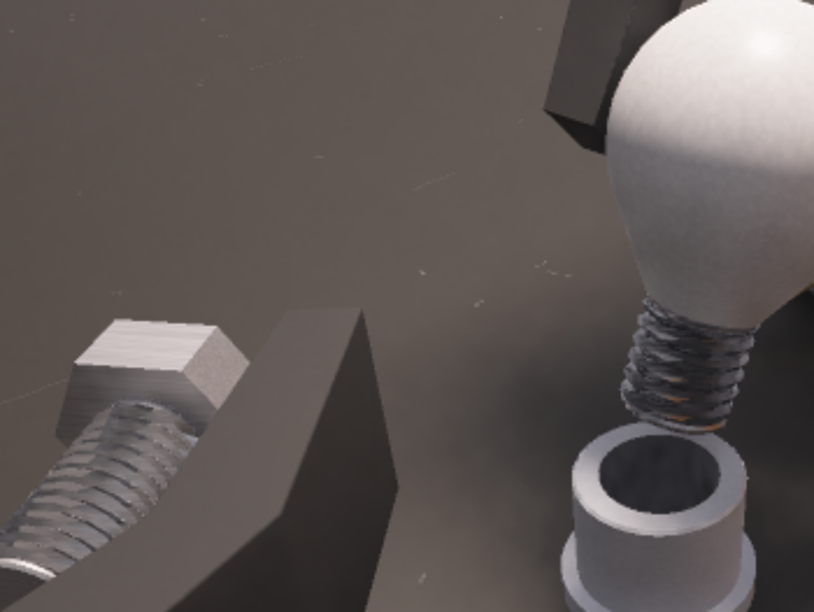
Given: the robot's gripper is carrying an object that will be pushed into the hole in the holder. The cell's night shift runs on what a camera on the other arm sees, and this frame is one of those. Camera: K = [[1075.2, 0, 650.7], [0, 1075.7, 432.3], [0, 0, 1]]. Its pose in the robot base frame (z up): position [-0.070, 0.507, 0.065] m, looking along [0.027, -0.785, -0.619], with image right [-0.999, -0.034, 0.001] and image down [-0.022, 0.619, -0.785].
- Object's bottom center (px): [672, 409]
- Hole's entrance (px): [659, 472]
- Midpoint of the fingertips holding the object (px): [738, 187]
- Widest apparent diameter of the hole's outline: 122 px
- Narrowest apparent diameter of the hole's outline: 79 px
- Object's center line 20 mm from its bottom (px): [718, 253]
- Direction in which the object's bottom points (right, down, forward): [-0.25, 0.87, 0.42]
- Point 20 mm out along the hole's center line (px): [660, 334]
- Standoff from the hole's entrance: 6.5 mm
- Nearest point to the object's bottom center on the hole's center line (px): [659, 430]
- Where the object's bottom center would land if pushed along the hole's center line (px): [672, 450]
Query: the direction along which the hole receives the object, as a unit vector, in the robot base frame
[0.00, 0.00, -1.00]
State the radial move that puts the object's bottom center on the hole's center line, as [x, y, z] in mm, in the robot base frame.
[1.5, 4.3, 0.0]
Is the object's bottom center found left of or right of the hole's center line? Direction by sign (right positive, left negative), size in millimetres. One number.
+1.5
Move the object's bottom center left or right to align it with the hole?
Left
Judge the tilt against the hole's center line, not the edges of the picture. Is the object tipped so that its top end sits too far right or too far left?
right
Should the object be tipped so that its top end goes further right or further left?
left
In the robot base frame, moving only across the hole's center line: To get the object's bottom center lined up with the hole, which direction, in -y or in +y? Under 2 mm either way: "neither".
+y
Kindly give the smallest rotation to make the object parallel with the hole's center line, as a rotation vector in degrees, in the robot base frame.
[-12, 14, 0]
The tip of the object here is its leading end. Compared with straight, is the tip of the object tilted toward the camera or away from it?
The tip is tilted 12° toward the camera.
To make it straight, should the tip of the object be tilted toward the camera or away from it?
The tip should be tilted 12° away from the camera.
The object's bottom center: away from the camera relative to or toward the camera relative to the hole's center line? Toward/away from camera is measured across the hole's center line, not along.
Away
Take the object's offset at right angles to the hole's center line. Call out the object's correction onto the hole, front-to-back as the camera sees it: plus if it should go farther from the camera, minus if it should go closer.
-4.3 mm
